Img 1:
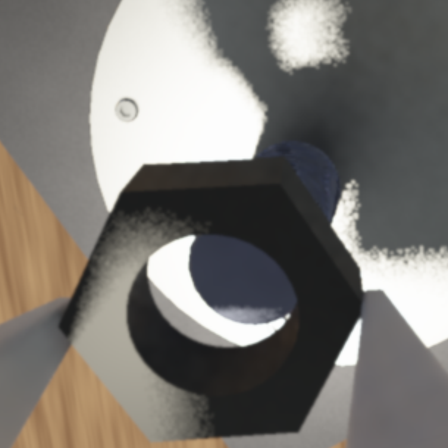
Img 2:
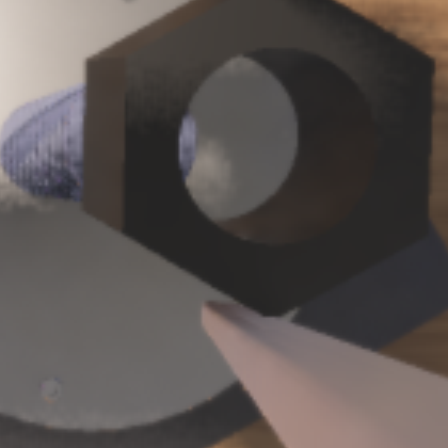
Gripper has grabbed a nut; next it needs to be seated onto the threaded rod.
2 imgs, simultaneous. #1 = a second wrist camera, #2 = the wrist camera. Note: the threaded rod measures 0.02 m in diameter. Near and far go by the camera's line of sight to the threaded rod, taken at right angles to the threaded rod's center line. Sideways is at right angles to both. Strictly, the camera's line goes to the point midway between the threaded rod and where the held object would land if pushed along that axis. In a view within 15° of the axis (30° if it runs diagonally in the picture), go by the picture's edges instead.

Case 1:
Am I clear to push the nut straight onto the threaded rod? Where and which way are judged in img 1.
No. Tilt the nut's tail end 5° left and 3° away from the camera, pivoting on its leading end. Move the nut 3 mm right and 4 mm away from the camera. Then push it straight on.
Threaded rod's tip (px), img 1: (250, 268)
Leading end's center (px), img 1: (225, 275)
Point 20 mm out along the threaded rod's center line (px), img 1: (226, 311)
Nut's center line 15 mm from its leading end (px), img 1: (214, 312)
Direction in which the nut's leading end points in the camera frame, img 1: [-0.07, -0.31, 0.95]
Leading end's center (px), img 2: (213, 136)
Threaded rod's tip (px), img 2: (131, 140)
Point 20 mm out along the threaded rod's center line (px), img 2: (182, 136)
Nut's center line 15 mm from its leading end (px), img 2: (269, 145)
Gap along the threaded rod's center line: 18 mm
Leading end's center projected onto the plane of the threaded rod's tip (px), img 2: (162, 140)
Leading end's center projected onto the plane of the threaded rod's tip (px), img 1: (247, 240)
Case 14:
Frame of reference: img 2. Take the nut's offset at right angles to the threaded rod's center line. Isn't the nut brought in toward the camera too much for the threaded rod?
No
